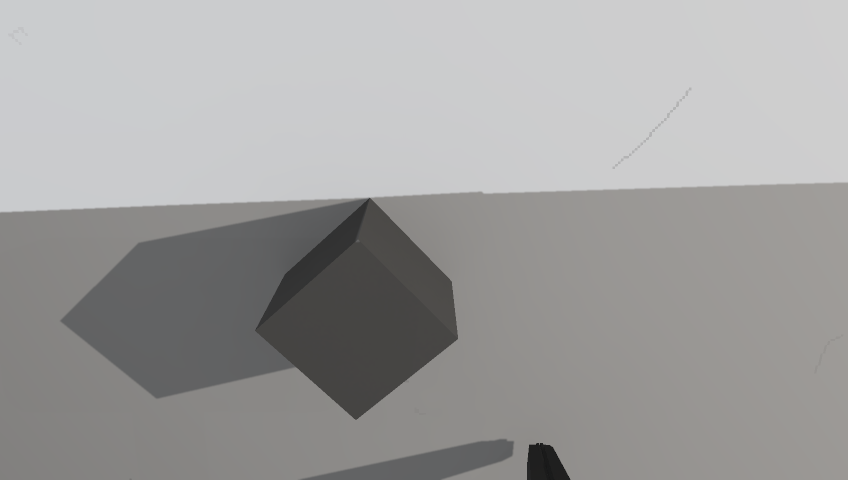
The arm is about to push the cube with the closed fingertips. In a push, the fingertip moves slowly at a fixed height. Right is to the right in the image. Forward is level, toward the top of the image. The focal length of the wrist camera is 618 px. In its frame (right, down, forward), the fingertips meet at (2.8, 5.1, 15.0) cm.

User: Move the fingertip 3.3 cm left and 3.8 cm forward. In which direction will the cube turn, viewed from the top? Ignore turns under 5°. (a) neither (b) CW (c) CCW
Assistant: a

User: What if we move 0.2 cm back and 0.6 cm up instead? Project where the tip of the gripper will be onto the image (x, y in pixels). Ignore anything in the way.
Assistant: (542, 476)

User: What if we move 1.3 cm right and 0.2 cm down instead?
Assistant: (591, 447)
